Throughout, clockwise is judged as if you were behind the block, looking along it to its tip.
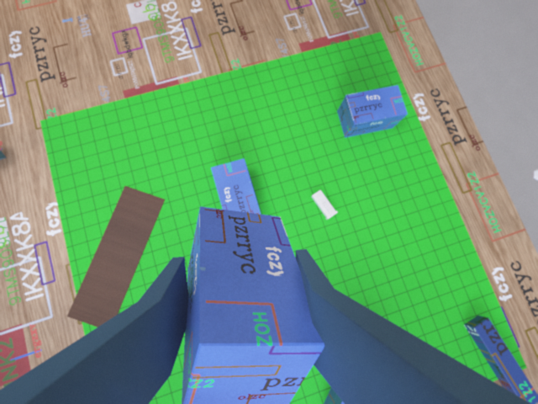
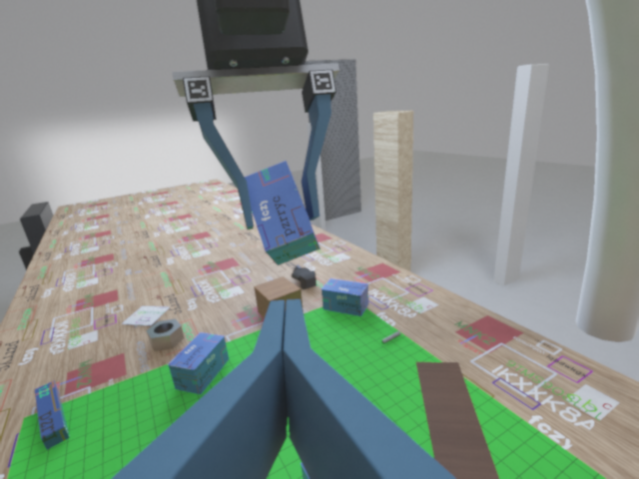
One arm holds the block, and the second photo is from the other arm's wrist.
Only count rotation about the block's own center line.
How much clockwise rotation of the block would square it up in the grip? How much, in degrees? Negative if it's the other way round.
-17.0
